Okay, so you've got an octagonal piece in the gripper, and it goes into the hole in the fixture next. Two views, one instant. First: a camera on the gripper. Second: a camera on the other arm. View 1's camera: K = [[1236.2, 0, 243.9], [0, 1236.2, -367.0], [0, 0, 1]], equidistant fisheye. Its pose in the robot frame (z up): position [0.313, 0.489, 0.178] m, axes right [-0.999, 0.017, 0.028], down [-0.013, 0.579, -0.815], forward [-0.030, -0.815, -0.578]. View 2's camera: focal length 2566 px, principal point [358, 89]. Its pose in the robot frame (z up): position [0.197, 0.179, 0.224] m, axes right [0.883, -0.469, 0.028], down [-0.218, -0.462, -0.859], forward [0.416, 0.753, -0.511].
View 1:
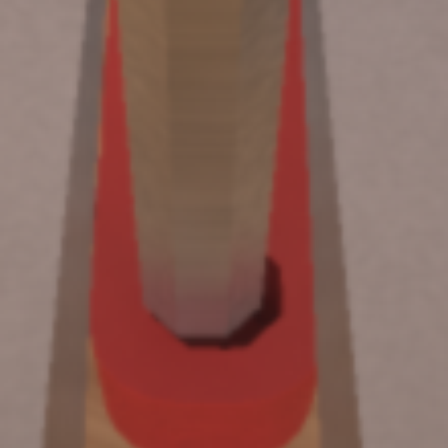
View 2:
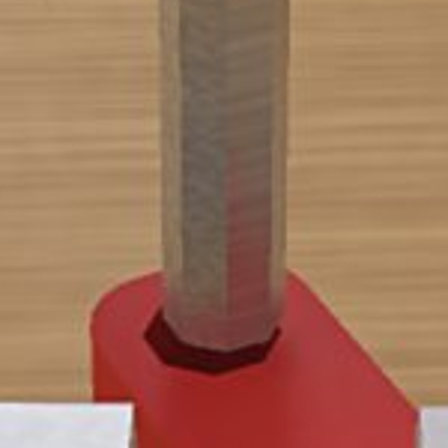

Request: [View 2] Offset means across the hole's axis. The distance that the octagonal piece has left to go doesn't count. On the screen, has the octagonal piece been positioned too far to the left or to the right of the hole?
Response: It has been positioned too far to the right.
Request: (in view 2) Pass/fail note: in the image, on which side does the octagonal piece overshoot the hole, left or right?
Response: Right
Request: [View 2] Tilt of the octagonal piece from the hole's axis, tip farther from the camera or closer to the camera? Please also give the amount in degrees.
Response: 0°
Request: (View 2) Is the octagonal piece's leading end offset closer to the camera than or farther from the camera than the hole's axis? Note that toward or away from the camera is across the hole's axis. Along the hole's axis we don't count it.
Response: farther
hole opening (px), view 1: [216, 290]
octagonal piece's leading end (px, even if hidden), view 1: [202, 287]
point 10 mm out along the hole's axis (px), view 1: [217, 258]
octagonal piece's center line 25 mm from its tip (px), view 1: [202, 197]
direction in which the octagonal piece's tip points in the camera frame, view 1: [-0.03, 0.82, 0.58]
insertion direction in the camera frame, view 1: [-0.03, 0.82, 0.58]
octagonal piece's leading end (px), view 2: [224, 320]
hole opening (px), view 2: [211, 333]
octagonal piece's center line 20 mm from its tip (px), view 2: [224, 190]
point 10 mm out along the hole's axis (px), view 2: [211, 269]
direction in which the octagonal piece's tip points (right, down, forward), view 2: [-0.03, 0.86, 0.51]
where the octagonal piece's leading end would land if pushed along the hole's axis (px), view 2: [224, 329]
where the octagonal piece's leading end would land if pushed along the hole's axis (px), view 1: [202, 292]
